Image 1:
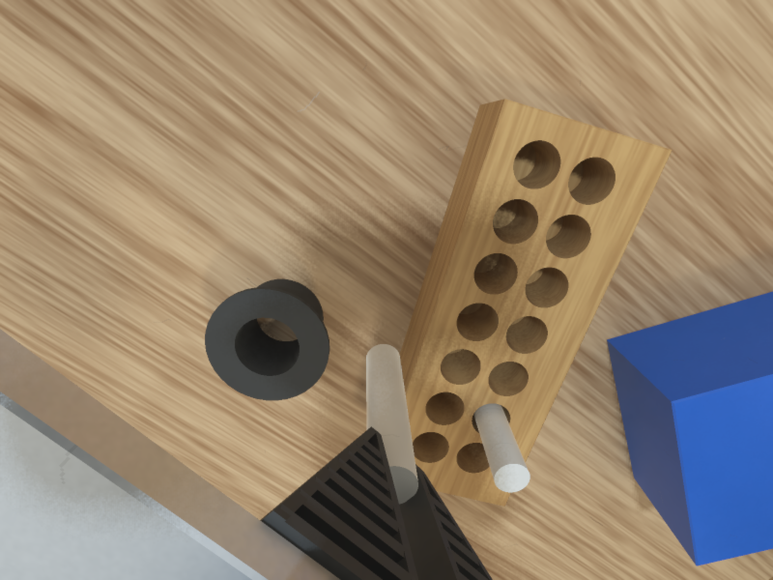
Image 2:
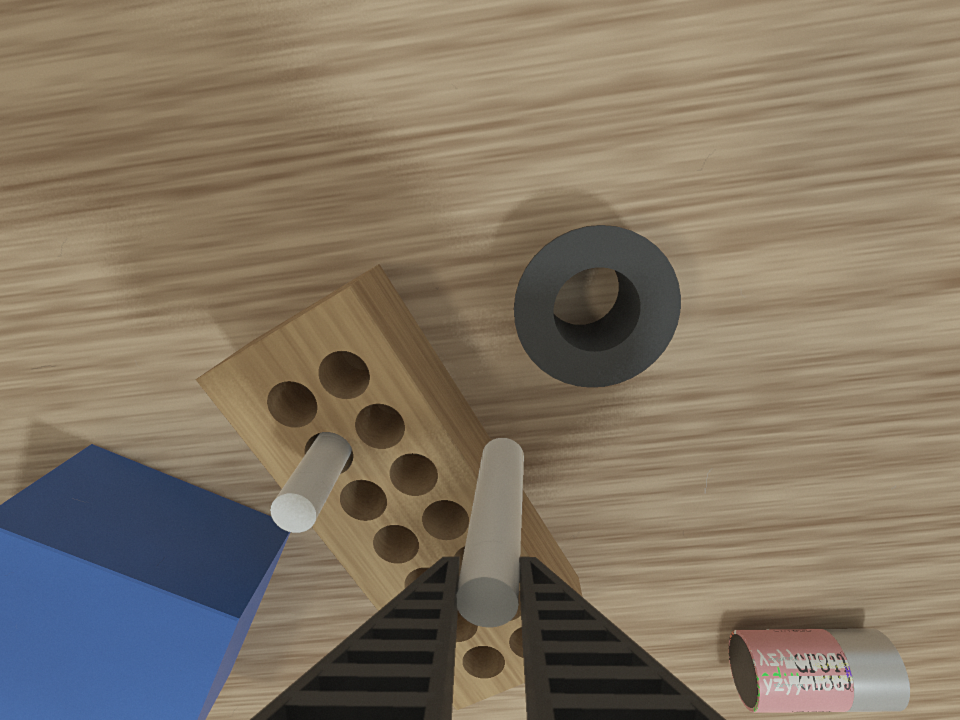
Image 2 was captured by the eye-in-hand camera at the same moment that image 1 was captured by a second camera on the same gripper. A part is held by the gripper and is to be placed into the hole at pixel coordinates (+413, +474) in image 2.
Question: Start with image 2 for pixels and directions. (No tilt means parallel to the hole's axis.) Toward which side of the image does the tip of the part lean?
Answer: Right
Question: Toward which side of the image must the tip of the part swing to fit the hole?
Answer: Left
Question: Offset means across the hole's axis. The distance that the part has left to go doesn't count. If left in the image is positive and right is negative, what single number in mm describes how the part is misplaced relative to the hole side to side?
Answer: -22.6 mm
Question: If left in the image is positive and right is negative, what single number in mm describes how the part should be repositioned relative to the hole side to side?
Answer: +22.6 mm
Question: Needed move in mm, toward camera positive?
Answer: -15.5 mm
